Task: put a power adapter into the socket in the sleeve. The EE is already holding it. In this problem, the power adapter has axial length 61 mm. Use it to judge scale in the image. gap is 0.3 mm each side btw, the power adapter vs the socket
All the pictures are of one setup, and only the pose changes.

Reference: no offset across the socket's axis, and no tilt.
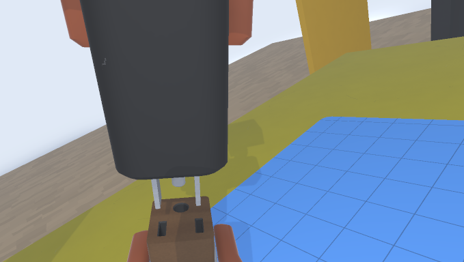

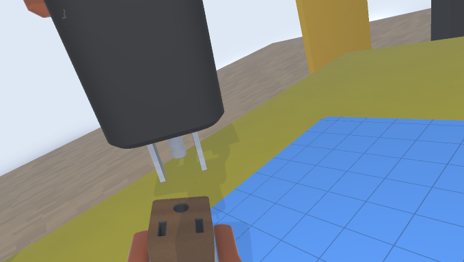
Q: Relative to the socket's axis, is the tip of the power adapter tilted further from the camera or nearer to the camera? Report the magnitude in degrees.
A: 0°
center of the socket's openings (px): x=180, y=217

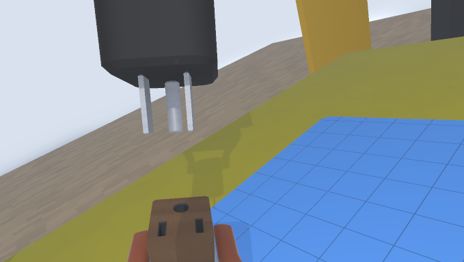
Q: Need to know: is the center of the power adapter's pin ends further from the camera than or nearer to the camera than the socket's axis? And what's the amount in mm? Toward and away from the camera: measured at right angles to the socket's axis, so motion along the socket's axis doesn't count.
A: 3 mm further
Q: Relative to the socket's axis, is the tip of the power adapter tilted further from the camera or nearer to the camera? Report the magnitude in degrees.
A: 21° nearer
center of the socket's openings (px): x=180, y=217
